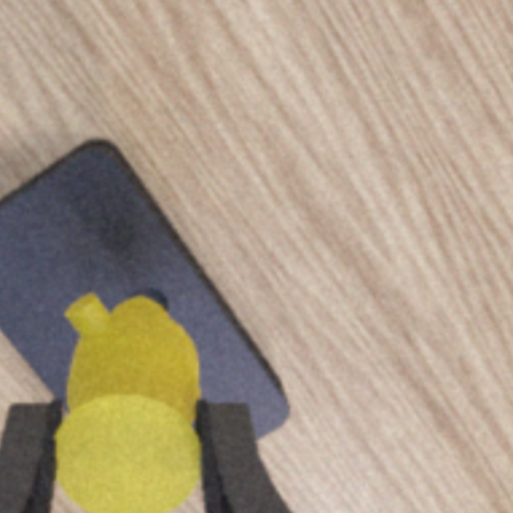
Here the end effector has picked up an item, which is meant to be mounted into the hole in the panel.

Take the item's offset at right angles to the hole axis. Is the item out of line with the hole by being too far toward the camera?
Yes
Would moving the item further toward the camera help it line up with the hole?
No
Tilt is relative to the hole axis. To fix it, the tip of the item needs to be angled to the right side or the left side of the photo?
It needs to be angled to the left side.
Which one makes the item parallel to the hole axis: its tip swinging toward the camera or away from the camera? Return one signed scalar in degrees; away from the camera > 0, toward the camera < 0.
0
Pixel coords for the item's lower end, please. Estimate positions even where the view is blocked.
(140, 314)
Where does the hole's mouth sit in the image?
(147, 306)
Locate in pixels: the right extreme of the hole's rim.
(168, 306)
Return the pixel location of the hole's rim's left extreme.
(126, 306)
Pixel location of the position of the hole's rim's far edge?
(147, 325)
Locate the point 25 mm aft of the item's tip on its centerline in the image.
(135, 364)
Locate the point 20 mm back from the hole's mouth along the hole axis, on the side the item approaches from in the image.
(147, 342)
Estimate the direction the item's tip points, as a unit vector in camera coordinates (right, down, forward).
[0.05, -0.39, 0.92]
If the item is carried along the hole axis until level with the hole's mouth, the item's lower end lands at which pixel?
(140, 289)
